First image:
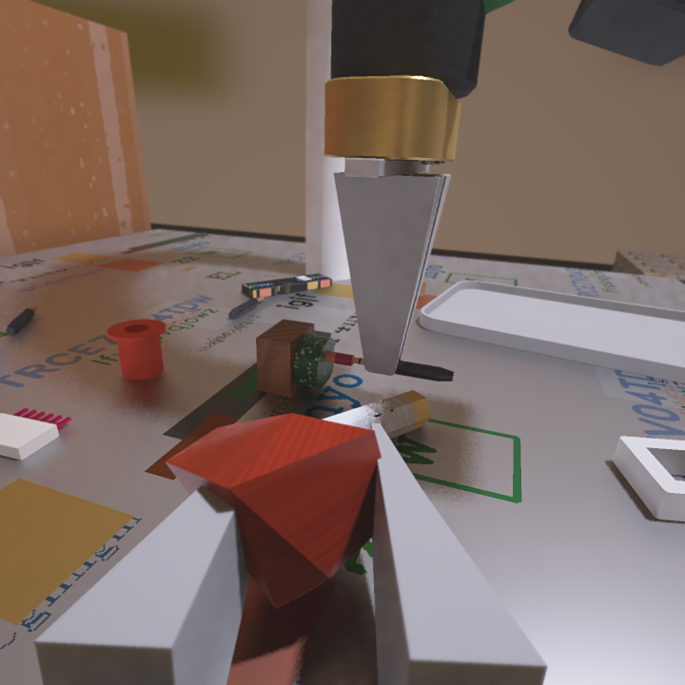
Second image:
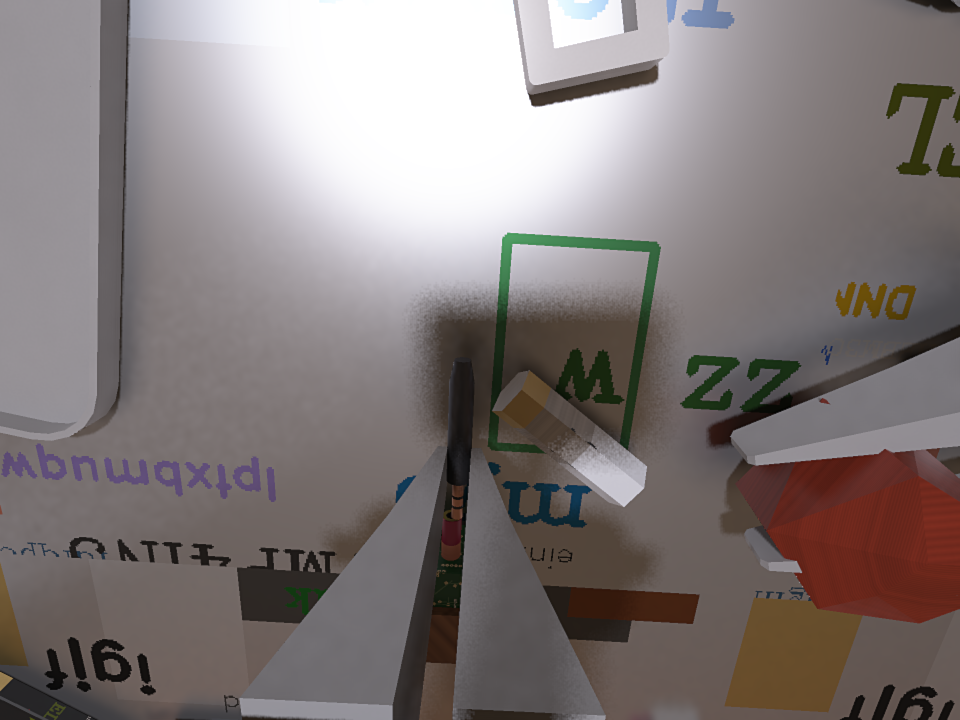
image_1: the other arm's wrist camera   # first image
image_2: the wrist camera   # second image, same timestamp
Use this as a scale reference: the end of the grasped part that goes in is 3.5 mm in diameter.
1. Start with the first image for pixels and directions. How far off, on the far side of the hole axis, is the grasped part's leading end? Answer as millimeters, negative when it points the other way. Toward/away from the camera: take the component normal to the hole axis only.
-2
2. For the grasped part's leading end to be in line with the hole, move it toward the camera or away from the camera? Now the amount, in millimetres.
2 mm away
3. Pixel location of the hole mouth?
(352, 360)
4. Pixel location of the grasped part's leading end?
(352, 359)
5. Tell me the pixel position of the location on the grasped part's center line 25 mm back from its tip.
(397, 367)
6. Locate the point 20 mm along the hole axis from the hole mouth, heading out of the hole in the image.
(388, 366)
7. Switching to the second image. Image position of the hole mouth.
(452, 515)
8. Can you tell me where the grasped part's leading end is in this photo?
(456, 517)
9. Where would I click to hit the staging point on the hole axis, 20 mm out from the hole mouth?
(453, 460)
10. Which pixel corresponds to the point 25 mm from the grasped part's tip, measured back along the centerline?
(459, 447)
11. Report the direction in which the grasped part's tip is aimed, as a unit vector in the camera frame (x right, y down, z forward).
[-0.05, 0.95, 0.30]
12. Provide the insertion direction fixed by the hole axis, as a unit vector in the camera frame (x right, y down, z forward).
[-0.05, 0.95, 0.30]
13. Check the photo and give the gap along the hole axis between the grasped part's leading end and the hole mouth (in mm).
0
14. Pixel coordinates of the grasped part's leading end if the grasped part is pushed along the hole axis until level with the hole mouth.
(456, 518)
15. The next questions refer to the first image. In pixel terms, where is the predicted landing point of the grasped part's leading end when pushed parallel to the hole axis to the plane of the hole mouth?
(351, 359)
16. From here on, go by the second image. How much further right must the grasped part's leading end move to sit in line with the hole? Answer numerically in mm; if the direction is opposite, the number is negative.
-2
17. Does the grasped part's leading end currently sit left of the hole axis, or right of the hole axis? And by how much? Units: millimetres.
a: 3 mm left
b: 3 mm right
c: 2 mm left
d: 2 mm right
d
